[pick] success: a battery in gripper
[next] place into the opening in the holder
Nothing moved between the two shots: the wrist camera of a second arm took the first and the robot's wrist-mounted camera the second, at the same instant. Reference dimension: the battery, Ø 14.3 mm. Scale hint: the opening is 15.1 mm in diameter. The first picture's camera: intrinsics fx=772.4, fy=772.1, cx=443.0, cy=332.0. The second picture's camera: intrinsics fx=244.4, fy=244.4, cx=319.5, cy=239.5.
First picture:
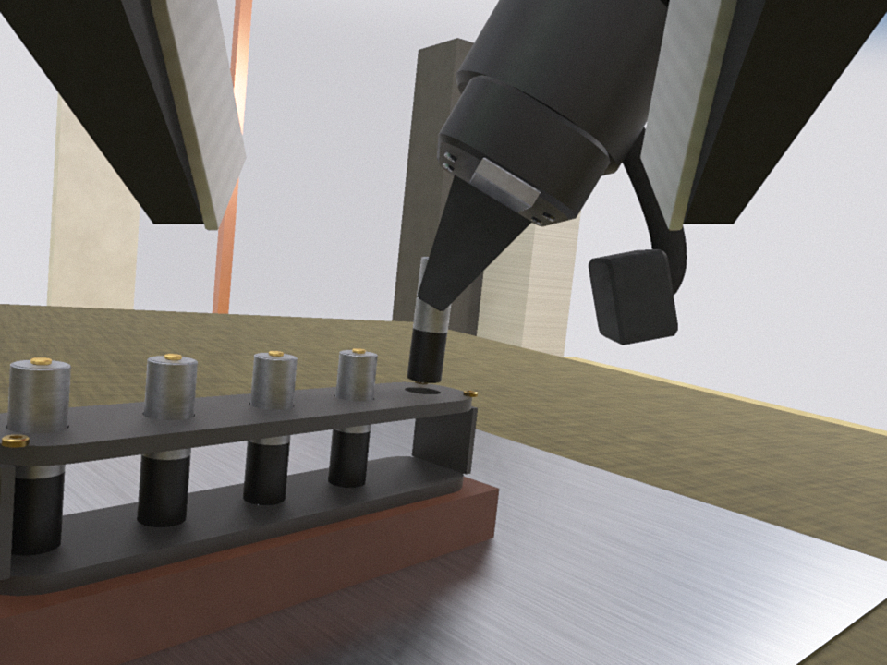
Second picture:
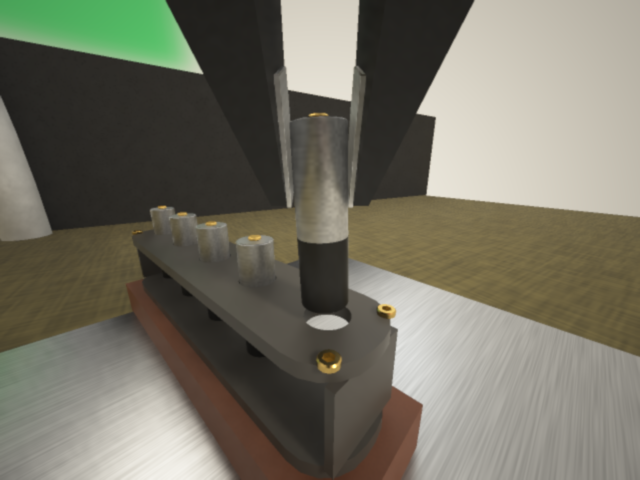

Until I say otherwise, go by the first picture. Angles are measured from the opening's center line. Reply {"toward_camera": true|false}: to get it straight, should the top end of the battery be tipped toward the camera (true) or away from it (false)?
{"toward_camera": false}
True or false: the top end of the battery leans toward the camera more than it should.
True
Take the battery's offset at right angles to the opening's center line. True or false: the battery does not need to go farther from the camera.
False
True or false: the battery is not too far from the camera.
True
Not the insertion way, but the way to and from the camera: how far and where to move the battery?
0.8 mm farther from the camera
